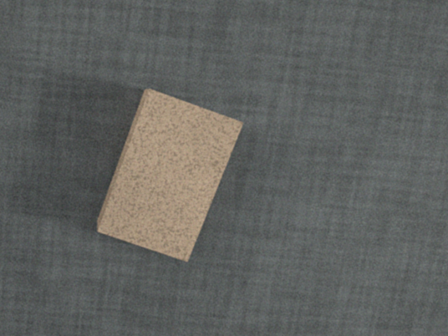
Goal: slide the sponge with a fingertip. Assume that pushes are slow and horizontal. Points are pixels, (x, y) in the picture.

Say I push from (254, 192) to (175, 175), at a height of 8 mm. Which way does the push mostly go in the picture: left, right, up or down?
left

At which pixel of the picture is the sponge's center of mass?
(165, 174)

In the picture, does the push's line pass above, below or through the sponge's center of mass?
Through it

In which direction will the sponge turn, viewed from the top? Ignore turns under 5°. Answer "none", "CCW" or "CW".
none
